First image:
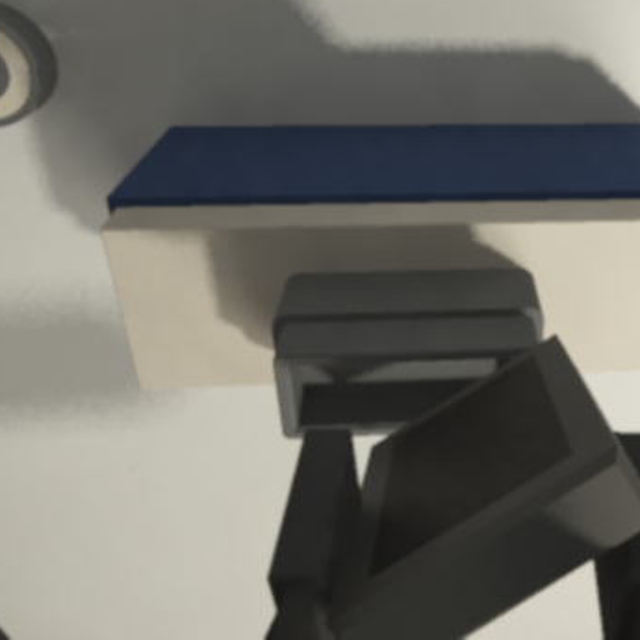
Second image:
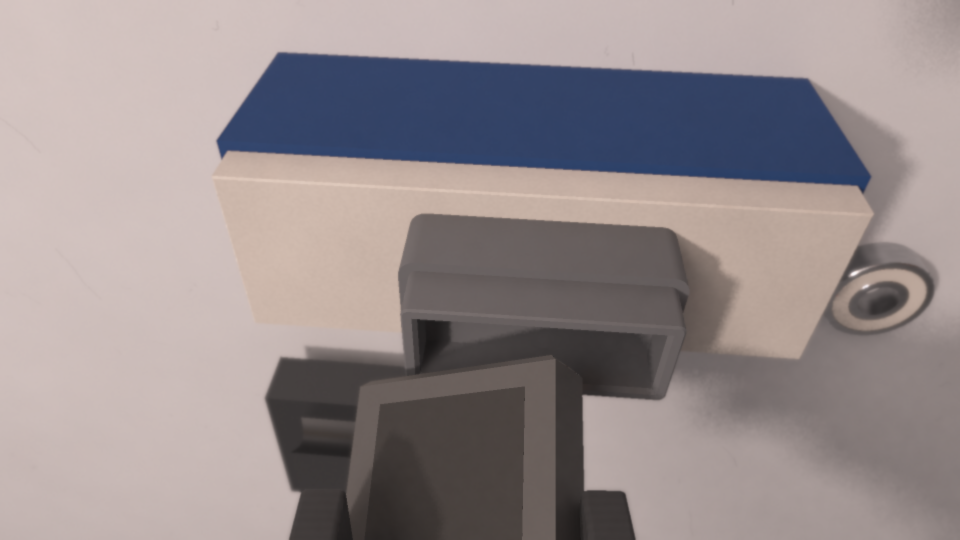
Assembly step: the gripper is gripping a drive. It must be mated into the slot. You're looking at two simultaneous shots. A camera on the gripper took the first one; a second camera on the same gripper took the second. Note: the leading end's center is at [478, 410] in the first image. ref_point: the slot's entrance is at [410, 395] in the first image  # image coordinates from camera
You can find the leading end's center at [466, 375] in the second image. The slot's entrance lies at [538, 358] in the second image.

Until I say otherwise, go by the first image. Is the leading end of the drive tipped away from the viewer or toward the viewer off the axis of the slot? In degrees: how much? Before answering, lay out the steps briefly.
If it were straight, the drive would be seen about 43° from end-on
It's seen about 21° from end-on
Its back end leans 43 - 21 = 22° toward the viewer, so its leading end points away from the viewer
Answer: 22 degrees away
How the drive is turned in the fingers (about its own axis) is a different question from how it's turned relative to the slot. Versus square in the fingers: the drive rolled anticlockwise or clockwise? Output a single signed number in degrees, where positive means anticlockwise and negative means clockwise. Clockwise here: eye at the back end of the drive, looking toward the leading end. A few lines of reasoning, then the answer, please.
Across its leading end, its midline runs from [392, 462] to [563, 358]
Square in the fingers, that would run from [377, 411] to [577, 409]
So it's rolled about 32° anticlockwise
Answer: 32
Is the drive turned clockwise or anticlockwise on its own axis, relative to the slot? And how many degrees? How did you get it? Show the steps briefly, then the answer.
Across its leading end, its midline runs from [392, 462] to [563, 358]
Matched to the slot, that would run from [377, 412] to [577, 407]
So it's rolled about 31° anticlockwise
Answer: 31 degrees anticlockwise
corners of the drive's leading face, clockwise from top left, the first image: [381, 445], [552, 340], [574, 375], [404, 480]
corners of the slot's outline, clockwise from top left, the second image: [416, 322], [668, 338], [652, 392], [419, 376]
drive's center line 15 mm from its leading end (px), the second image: [461, 463]
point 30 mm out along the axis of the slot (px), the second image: [536, 513]
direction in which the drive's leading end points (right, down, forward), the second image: [0.05, -0.90, 0.44]
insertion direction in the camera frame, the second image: [0.07, -0.66, 0.74]
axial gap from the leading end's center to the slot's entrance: 4.9 mm
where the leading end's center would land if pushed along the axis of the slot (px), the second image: [468, 354]
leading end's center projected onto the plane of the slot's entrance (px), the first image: [476, 392]
